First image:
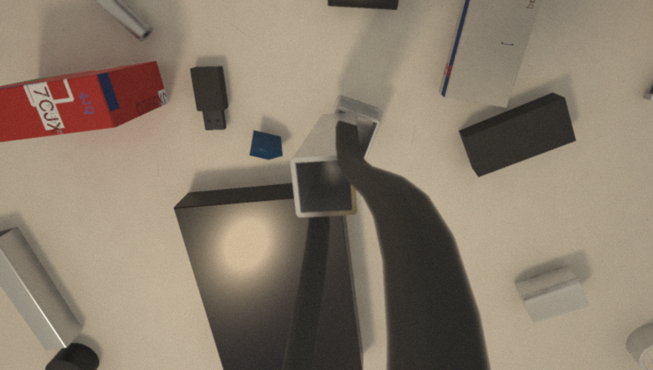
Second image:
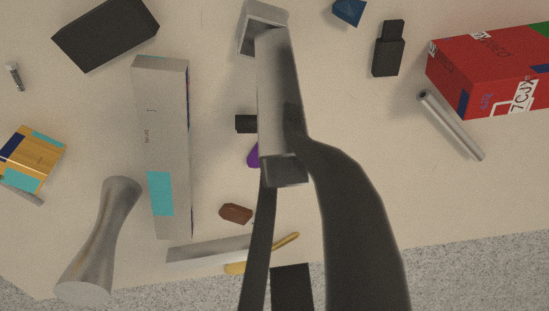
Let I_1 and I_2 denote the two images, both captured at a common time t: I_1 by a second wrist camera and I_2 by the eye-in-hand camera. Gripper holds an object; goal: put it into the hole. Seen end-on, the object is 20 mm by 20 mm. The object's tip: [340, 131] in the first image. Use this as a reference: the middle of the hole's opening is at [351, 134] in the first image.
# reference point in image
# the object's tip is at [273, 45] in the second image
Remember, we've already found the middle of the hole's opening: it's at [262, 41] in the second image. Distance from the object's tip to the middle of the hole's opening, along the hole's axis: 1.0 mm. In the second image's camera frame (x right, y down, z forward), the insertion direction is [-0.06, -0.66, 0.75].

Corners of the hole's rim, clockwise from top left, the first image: [339, 110], [377, 123], [363, 158], [327, 146]
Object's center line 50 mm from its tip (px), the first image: [334, 153]
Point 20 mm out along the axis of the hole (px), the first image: [350, 146]
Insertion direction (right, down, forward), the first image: [0.08, -0.39, 0.92]
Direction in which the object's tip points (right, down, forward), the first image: [0.08, -0.31, 0.95]
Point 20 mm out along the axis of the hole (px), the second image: [263, 56]
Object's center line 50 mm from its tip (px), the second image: [278, 98]
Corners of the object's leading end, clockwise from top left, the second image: [253, 31], [289, 27], [291, 58], [258, 62]
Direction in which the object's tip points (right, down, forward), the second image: [-0.06, -0.73, 0.68]
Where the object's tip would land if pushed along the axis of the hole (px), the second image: [273, 44]
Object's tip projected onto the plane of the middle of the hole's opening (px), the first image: [340, 131]
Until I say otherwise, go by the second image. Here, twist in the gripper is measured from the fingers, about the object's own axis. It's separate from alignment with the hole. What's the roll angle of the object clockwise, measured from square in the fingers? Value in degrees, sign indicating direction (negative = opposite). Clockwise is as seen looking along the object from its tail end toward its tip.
-24
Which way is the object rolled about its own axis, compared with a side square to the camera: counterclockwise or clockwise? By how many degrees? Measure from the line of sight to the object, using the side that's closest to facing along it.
0°
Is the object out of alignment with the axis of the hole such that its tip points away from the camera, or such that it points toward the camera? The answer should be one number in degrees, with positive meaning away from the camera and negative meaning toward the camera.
-5
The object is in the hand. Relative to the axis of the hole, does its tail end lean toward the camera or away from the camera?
Away
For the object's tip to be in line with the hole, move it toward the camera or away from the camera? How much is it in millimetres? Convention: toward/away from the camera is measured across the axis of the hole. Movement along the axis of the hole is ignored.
Toward, 2.5 mm
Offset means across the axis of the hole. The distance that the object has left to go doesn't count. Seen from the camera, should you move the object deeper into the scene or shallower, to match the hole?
Shallower
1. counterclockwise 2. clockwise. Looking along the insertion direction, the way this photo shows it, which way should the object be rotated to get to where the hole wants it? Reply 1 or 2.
2
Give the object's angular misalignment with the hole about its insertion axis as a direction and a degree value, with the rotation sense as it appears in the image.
anticlockwise 23 deg
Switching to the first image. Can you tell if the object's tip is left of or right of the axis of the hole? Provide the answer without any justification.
Left
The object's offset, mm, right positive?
-6.5 mm
